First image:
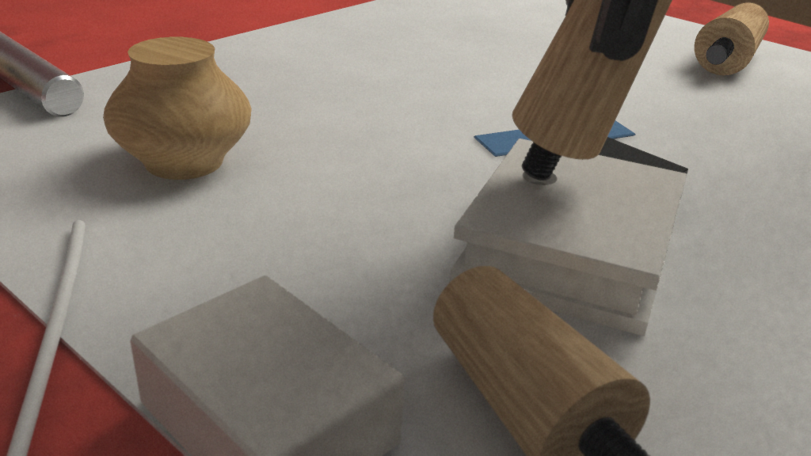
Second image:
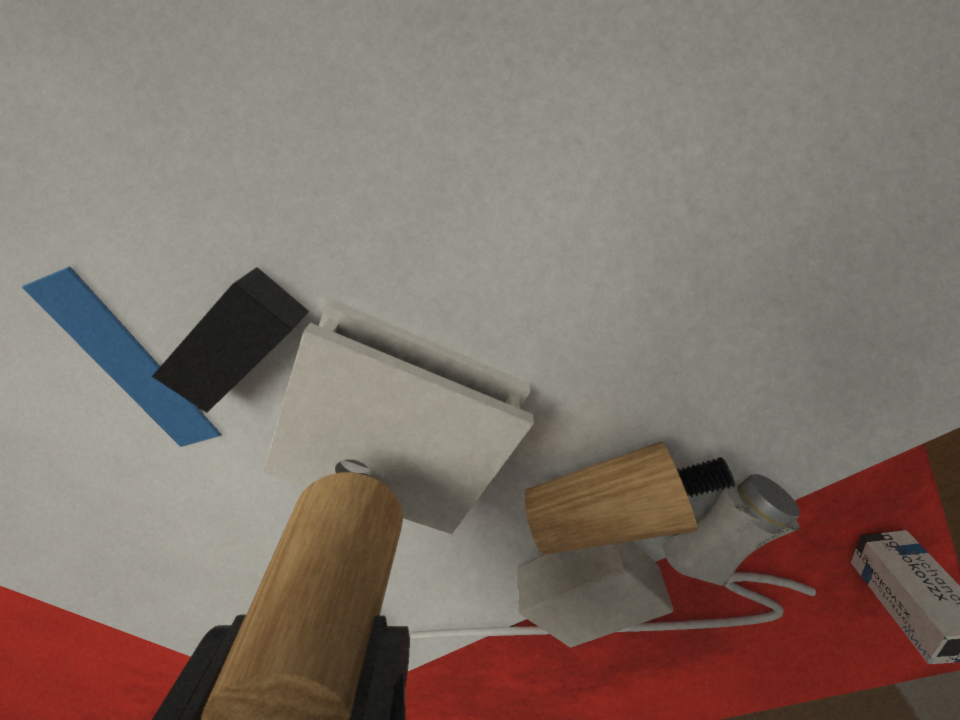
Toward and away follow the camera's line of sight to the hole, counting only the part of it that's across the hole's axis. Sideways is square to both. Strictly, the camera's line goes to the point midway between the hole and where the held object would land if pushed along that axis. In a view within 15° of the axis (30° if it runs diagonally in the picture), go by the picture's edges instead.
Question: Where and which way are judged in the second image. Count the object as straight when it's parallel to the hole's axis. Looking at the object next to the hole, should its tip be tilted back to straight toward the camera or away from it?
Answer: Its tip should be tilted back toward the camera.
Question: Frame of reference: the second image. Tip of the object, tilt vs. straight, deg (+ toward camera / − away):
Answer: -17°
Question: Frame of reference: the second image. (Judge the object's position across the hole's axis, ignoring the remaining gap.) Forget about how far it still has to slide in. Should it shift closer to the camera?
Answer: Yes
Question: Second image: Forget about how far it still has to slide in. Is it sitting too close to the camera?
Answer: No
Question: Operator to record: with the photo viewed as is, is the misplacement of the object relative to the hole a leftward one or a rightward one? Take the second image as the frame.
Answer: Rightward
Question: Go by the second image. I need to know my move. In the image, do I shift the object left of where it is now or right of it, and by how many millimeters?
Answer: Left of it, 3.7 mm
